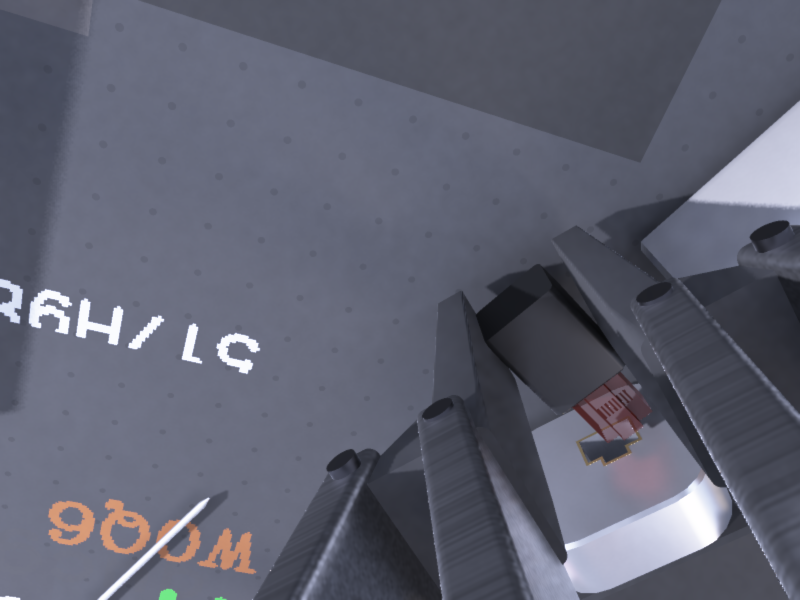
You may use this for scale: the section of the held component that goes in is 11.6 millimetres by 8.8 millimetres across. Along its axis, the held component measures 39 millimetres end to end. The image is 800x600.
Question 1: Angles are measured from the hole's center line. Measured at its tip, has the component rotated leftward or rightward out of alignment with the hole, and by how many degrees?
Rightward, 12°
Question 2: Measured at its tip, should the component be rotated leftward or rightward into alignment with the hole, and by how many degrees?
Leftward, 12°
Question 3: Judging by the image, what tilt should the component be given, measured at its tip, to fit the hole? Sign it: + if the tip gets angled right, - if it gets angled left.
-12°
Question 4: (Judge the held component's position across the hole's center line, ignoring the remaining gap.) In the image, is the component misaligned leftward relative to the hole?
No
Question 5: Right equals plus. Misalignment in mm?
6 mm
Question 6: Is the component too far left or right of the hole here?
right
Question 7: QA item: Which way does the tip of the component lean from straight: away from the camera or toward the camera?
The tip leans 4° toward the camera.
